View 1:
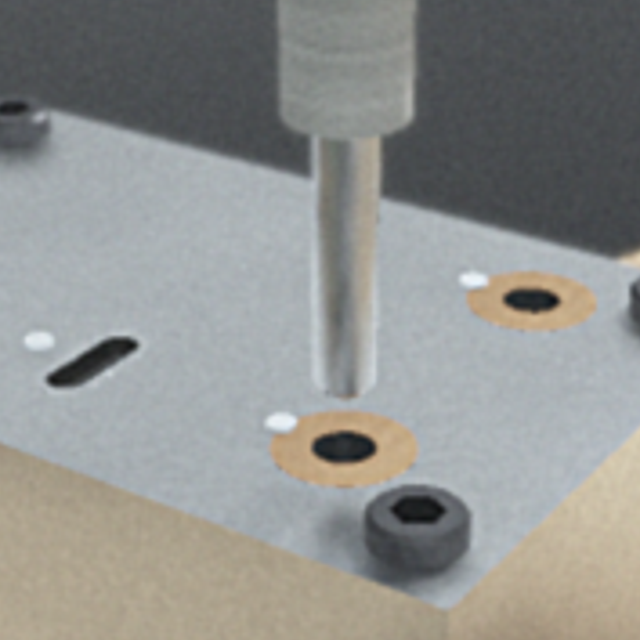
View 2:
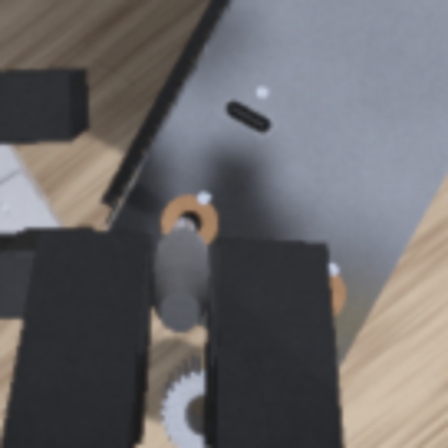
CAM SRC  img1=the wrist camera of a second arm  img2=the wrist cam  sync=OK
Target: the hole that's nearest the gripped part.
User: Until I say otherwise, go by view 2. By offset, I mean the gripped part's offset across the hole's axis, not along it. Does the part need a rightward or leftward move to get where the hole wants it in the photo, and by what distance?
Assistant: Rightward, 1 mm

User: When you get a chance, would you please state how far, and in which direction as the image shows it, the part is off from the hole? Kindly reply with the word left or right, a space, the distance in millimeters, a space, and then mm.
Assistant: left 1 mm

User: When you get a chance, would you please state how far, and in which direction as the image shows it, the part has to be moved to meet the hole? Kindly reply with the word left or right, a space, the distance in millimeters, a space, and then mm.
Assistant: right 1 mm
